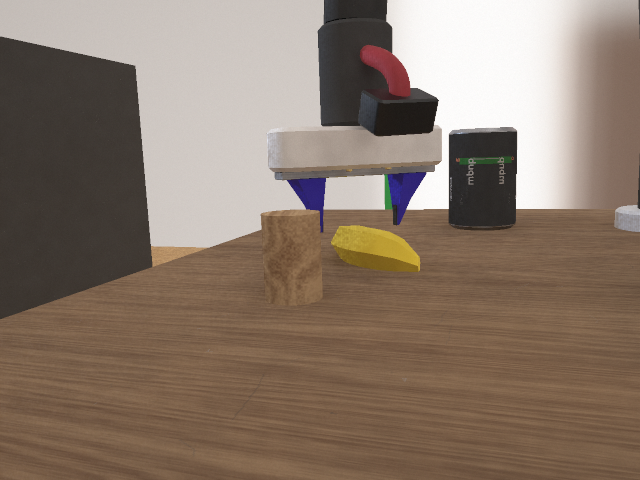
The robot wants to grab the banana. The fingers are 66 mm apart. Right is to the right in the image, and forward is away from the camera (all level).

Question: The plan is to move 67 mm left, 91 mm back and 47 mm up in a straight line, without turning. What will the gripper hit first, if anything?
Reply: Nothing
